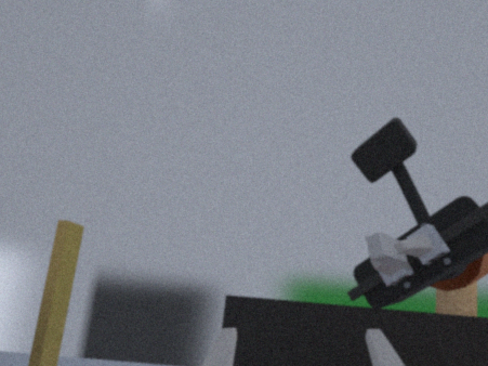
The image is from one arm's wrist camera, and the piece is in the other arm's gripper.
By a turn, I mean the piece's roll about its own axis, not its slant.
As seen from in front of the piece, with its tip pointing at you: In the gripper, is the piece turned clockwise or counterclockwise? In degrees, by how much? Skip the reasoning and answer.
clockwise, 16°
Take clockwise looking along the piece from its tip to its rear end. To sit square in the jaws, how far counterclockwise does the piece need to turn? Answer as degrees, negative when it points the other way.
16
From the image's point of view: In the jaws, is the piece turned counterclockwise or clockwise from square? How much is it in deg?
clockwise, 16°
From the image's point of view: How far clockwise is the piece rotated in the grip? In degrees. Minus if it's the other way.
16
